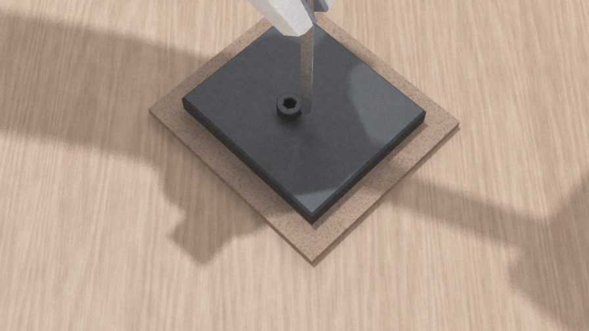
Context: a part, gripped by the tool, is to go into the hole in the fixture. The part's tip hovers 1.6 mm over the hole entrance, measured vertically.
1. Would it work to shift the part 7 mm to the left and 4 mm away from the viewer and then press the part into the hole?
No. Turn the part 7 deg clockwise, as seen from its top. Then make that move, and push it straight in.
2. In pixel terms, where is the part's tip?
(306, 109)
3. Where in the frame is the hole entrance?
(289, 102)
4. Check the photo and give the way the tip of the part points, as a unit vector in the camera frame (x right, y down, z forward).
[0.00, 0.45, 0.89]
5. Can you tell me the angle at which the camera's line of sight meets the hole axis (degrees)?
32 deg
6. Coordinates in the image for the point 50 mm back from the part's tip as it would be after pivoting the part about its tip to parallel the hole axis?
(307, 33)
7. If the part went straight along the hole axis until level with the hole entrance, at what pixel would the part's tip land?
(306, 112)
